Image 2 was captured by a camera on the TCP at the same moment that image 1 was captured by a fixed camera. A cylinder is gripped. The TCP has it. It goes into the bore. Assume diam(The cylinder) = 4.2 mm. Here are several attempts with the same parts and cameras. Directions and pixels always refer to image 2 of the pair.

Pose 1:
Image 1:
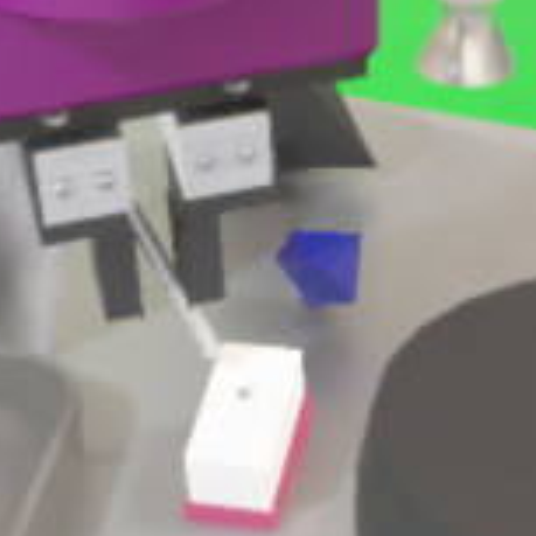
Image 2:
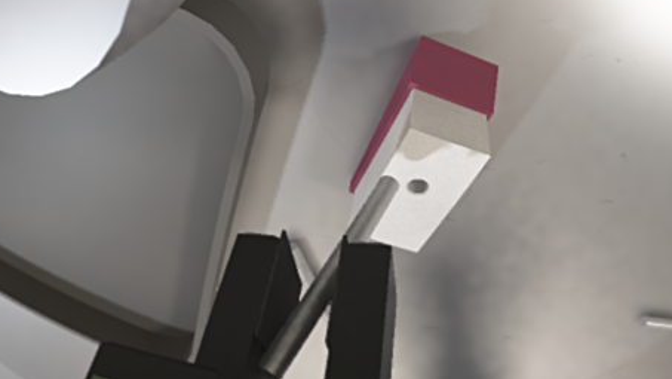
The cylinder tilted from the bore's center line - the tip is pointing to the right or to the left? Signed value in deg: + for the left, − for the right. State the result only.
-19
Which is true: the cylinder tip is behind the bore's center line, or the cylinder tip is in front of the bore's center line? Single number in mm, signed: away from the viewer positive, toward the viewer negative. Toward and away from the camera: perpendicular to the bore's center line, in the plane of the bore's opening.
-7.1
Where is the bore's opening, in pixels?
x=417, y=187
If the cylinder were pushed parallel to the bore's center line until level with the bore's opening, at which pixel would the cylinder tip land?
x=392, y=161
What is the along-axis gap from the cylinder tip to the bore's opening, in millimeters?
6.2

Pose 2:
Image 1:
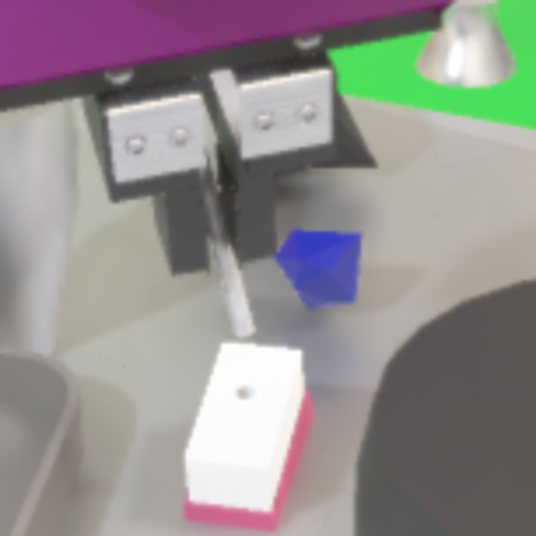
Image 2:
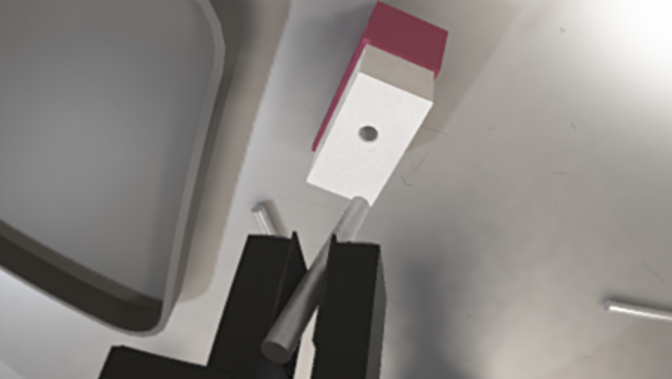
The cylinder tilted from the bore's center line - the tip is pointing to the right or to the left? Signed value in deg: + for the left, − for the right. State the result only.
-10
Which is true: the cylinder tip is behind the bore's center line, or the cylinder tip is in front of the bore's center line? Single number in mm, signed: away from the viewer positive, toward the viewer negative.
3.0
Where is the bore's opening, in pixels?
x=368, y=134
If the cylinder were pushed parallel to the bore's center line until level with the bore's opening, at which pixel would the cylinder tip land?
x=370, y=145
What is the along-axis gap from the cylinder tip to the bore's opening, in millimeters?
19.8

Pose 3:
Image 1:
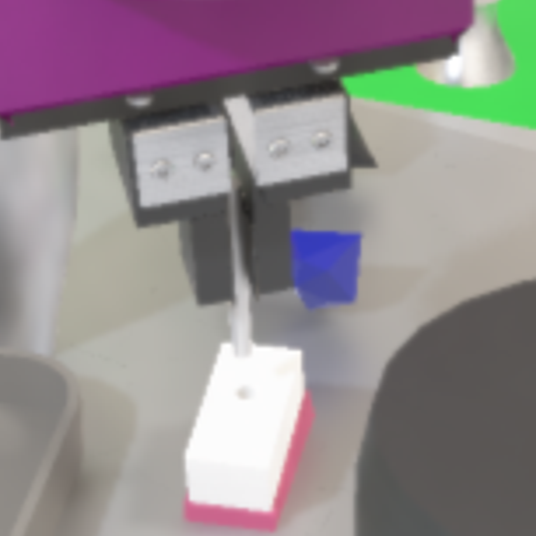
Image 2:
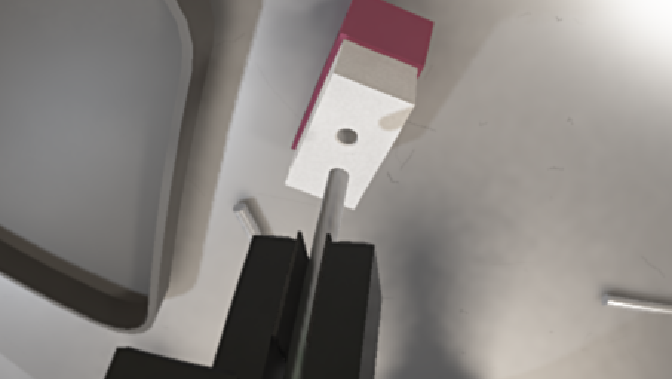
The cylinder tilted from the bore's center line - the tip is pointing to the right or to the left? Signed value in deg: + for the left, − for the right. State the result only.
0
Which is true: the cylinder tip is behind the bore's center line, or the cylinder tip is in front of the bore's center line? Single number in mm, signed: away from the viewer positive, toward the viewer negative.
0.0
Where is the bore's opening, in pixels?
x=346, y=137
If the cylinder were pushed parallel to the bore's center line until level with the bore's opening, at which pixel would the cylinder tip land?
x=346, y=137
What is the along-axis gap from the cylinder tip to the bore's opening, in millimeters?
11.4

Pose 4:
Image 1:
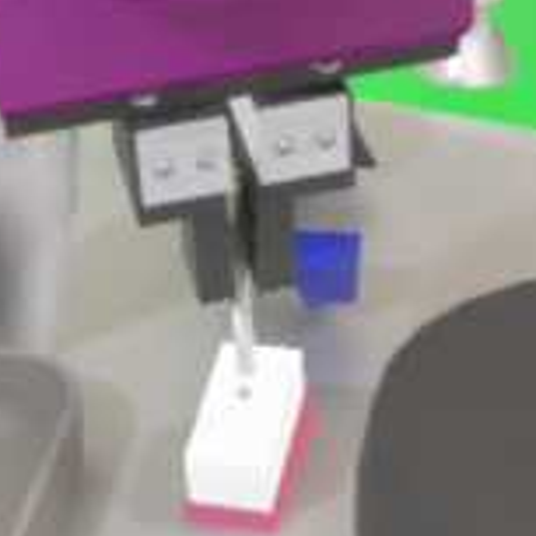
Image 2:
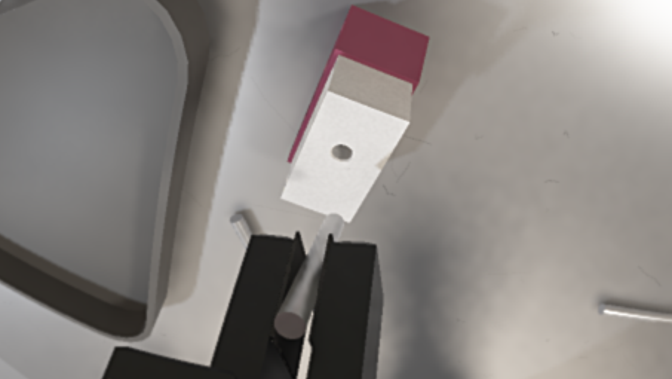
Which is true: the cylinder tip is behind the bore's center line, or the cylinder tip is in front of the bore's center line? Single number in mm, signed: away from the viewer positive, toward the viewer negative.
8.3
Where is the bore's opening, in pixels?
x=341, y=153
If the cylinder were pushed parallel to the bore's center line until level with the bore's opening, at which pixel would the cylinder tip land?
x=342, y=180
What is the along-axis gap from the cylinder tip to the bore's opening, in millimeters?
12.4

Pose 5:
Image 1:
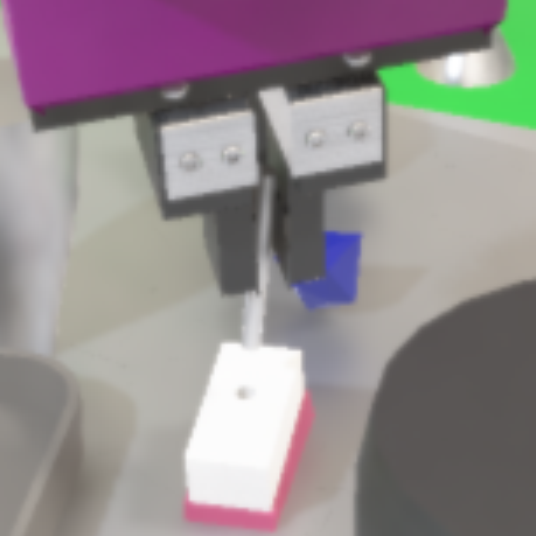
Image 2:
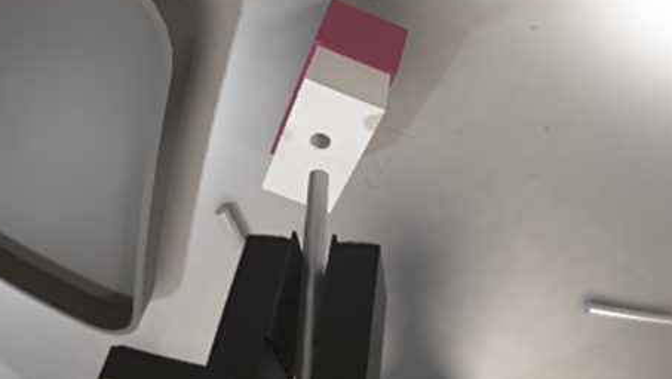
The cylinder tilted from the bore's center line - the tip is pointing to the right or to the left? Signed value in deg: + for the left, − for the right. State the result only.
7
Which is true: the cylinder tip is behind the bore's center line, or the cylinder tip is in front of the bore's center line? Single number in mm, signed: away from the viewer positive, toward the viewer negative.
-1.8
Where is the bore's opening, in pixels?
x=320, y=141
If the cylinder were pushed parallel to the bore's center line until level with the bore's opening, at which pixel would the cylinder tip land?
x=329, y=138
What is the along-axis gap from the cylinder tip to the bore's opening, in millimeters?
12.0

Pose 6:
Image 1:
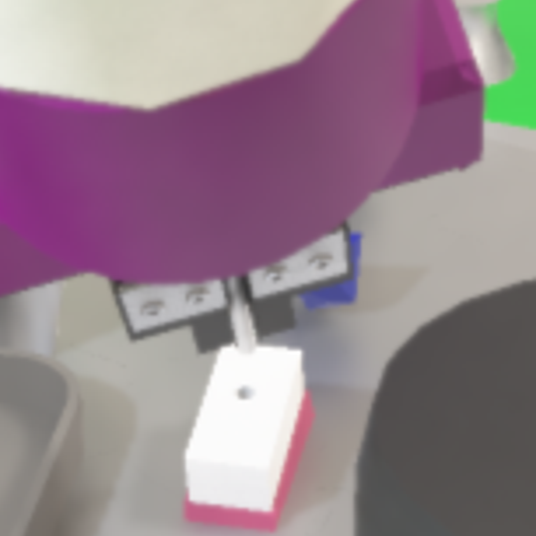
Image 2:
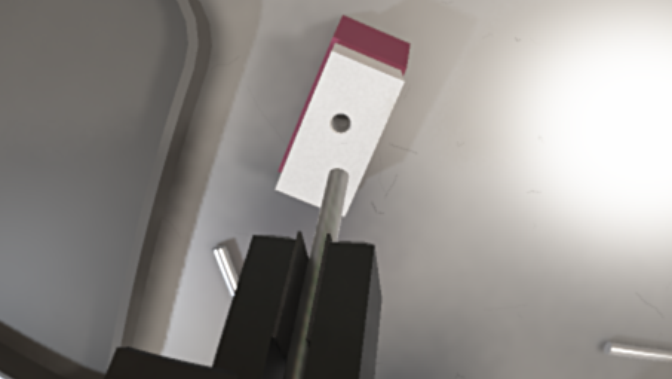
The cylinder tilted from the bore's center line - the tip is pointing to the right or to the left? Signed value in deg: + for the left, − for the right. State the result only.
-3
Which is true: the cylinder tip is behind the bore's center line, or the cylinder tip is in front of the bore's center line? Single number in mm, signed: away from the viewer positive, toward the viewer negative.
5.3
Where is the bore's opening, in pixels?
x=340, y=123
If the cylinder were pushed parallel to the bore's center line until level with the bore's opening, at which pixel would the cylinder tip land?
x=342, y=146
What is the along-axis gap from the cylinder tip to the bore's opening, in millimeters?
17.8
